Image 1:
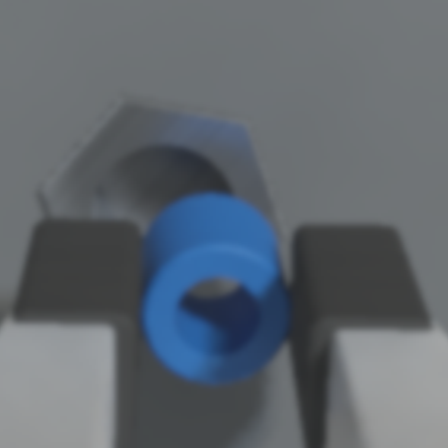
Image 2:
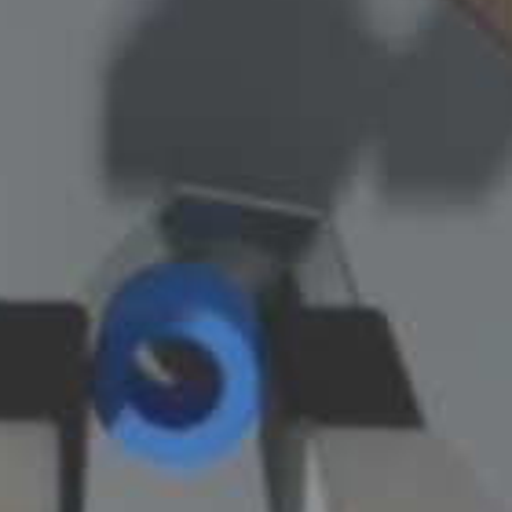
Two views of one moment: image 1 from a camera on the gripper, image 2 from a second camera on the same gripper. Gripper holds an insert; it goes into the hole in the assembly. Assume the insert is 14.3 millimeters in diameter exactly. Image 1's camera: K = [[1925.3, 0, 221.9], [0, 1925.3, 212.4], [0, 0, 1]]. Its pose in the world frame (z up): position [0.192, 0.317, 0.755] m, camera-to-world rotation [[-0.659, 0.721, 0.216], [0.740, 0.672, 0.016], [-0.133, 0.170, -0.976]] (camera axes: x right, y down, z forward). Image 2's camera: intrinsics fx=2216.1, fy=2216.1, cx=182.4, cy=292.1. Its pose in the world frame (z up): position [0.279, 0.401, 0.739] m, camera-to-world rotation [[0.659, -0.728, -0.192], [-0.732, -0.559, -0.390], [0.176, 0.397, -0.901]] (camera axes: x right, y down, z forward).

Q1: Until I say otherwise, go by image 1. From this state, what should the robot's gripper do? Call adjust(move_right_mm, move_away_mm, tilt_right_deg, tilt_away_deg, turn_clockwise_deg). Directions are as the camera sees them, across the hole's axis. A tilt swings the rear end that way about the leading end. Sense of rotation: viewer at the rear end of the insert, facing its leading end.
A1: adjust(-4.5, -1.6, -2, -2, 0)
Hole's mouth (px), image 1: [164, 213]
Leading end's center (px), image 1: [208, 260]
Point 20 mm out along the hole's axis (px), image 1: [163, 277]
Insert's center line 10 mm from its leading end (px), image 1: [214, 298]
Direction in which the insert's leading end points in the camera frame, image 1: [-0.06, -0.35, 0.94]
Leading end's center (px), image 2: [178, 338]
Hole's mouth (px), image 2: [225, 319]
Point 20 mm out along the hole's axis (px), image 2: [234, 387]
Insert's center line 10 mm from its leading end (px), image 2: [176, 368]
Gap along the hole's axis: 1.08 cm
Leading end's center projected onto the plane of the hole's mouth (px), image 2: [176, 304]
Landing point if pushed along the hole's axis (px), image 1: [207, 227]
